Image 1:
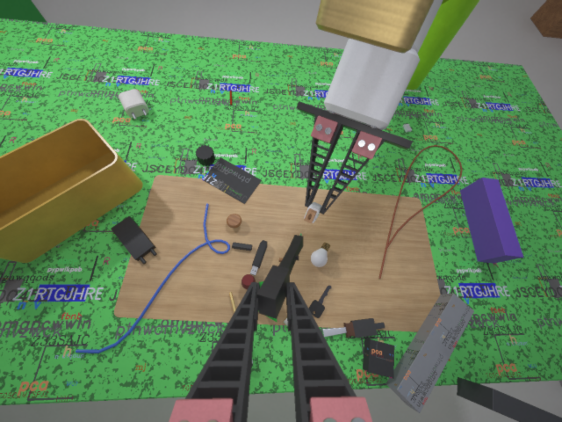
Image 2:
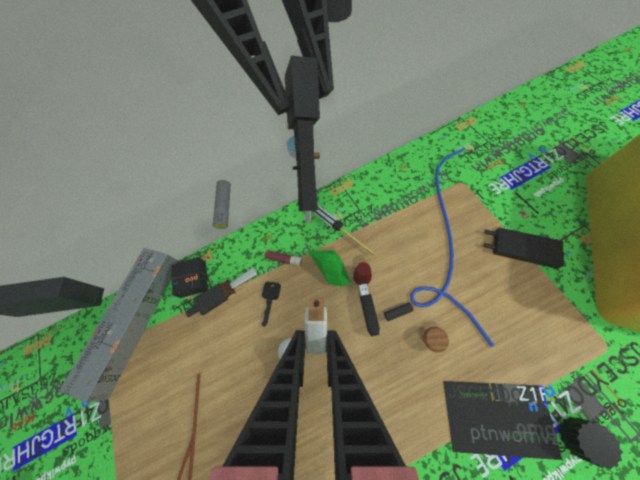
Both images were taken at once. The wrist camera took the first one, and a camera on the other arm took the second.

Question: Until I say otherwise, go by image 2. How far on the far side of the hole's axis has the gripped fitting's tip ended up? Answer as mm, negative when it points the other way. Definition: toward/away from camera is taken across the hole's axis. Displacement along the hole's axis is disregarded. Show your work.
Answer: Image 2: leading end at [308, 223], hole at [316, 303]
Image 1: leading end at [301, 236], hole at [309, 216]
Let g be the gap along the axis, d the offset away from image 2's camera, and s the offset to the right in image 2
s ≈ -3.6 mm
In image 2 it looks 33.4 mm out along the axis: 0.84 g + 0.54 d + 0.01 s = 33.4
In image 1 it looks 14.8 mm out along the axis: 0.38 g + 0.89 d + 0.24 s = 14.8
Solving: g = 39.3 mm, d = 0.8 mm
Answer: 0.8
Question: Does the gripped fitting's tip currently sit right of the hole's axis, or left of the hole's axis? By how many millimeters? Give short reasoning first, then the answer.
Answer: Leading end at [308, 223], hole at [316, 303]
Gap along the axis ≈ 39.2 mm
Pushed straight in, it lands at [308, 302]
Its miss has a component of 7.6 px left
Scale that way ≈ 2.1 px/mm
Offset = 7.6 / 2.1 = 3.6 mm
Answer: left, 3.6 mm
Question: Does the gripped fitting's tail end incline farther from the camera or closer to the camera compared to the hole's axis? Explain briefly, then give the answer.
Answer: If it were straight, the gripped fitting would be seen about 74° from end-on
It's seen about 88° from end-on
Its tail end leans 88 - 74 = 14° farther from the camera, so its leading end points closer to the camera
Answer: farther
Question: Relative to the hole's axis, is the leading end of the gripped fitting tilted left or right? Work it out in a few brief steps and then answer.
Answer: Leading end at [308, 223]
50 mm back along its center line: [301, 100]
If it were straight, that would be at [308, 91]
The difference has a component of 7.9 px left
At about 2.59 px/mm, that's 7.9 / 2.59 = 3.1 mm
Its tail end leans asin(3.1 / 50) = 4° that way, so its leading end points right
Answer: right
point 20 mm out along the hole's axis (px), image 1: [303, 224]
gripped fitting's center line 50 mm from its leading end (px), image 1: [275, 288]
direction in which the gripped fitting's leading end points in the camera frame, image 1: [0.35, -0.49, 0.80]
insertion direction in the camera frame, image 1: [0.34, -0.28, 0.90]
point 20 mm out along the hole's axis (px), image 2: [316, 264]
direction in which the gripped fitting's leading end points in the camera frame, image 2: [0.05, 0.99, 0.10]
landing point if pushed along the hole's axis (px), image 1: [313, 219]
